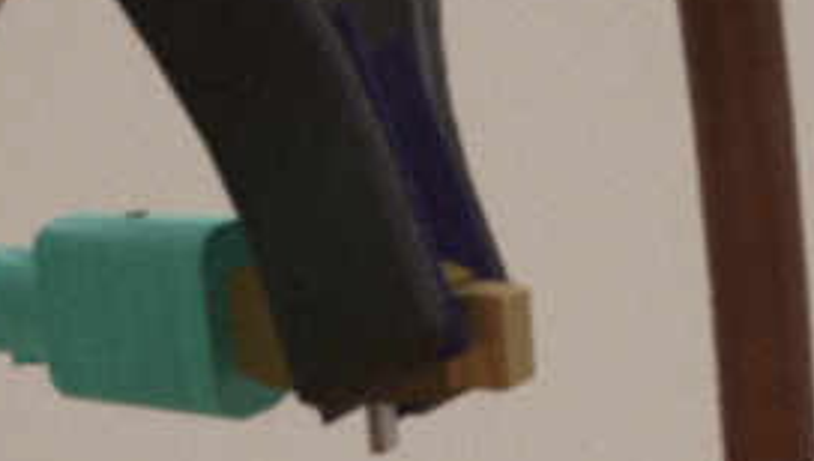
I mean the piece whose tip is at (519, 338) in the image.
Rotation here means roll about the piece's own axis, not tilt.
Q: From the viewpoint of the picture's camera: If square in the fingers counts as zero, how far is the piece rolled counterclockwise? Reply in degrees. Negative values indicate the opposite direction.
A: 17

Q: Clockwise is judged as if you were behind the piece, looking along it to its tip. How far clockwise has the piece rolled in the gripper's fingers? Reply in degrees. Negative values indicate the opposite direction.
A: 17

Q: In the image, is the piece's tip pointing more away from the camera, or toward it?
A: toward
